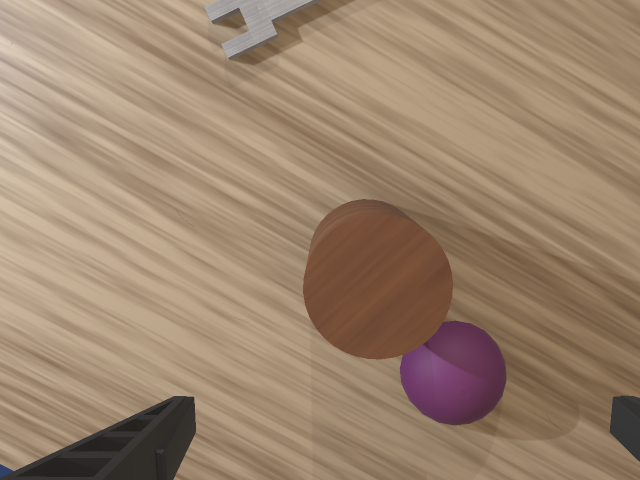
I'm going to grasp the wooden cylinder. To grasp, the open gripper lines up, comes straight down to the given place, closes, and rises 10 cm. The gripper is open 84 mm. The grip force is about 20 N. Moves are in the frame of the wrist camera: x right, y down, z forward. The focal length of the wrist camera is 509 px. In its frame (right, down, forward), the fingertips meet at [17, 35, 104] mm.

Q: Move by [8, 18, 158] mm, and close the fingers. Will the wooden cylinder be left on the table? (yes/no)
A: yes
